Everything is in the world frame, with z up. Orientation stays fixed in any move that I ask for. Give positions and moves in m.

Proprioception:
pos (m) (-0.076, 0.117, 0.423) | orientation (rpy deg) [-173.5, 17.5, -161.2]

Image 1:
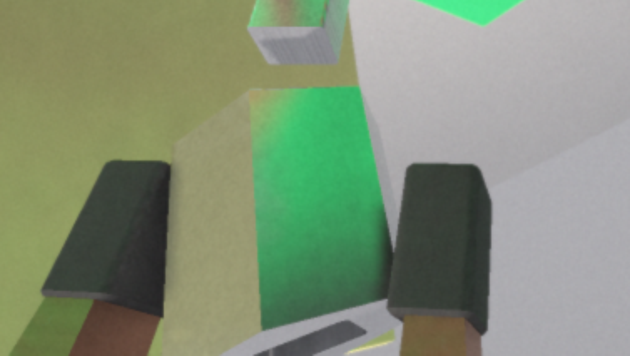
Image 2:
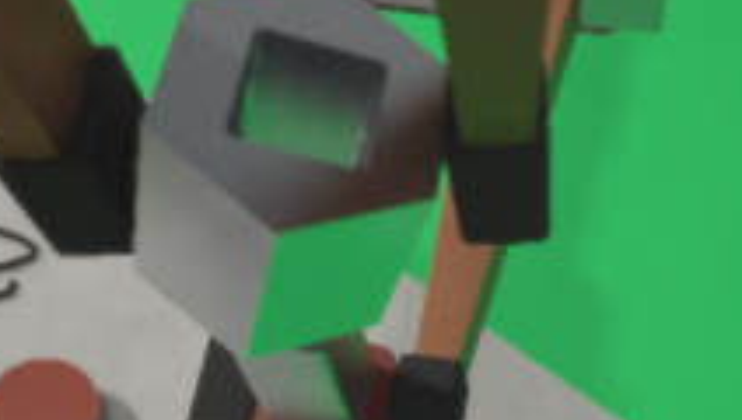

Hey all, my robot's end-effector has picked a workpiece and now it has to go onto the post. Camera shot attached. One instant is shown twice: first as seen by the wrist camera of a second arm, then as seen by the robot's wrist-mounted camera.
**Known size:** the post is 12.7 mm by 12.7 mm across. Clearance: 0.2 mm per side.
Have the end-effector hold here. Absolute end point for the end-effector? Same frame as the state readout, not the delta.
(-0.076, 0.117, 0.423)
